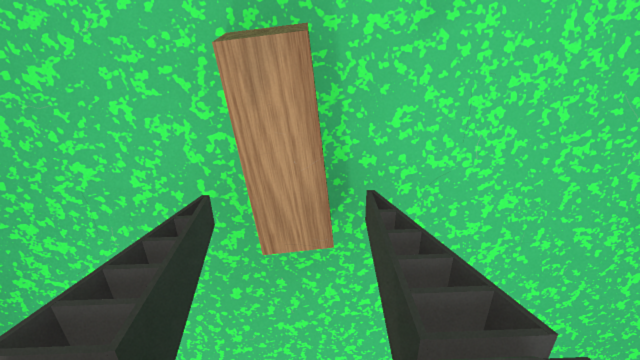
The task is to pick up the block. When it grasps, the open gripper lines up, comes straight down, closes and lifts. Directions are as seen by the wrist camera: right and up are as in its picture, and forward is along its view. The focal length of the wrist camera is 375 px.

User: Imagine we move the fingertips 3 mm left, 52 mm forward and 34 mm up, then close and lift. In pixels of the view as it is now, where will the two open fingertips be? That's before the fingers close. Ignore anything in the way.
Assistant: [234, 138] and [348, 135]

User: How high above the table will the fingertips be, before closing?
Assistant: 12 mm

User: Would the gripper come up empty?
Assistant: No.
